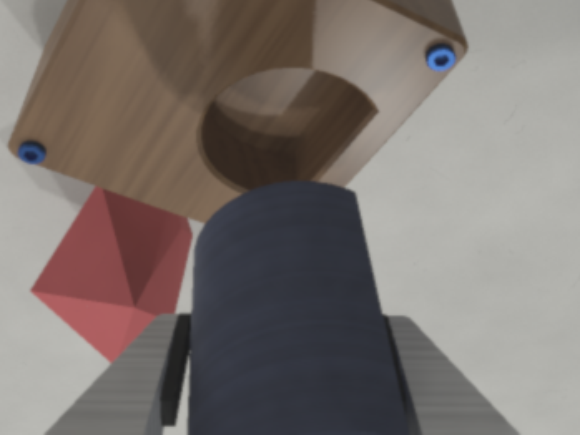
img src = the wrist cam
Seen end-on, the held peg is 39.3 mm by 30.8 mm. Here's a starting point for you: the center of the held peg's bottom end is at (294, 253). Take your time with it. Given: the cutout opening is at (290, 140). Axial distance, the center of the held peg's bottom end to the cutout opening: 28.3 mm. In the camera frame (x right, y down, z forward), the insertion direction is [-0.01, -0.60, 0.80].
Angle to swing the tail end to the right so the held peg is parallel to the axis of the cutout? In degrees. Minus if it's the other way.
-3.0
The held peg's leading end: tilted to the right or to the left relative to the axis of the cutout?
Left
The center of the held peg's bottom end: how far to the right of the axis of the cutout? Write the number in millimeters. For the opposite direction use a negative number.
0
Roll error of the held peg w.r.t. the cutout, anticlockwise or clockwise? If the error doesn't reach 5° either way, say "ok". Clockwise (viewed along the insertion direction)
Anticlockwise
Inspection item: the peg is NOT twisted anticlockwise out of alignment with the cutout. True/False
False
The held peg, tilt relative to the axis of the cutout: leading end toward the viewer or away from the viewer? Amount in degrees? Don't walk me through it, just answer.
Away, 5.1°
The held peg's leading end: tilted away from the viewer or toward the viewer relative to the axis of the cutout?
Away
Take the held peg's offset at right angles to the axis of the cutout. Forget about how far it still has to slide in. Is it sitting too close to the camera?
No
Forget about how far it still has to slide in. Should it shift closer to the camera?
Yes
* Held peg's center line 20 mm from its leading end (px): (304, 342)
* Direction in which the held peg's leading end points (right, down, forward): [-0.06, -0.52, 0.85]
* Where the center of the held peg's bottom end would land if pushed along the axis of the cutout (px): (290, 149)
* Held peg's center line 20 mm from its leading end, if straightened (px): (298, 348)
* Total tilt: 5.9°
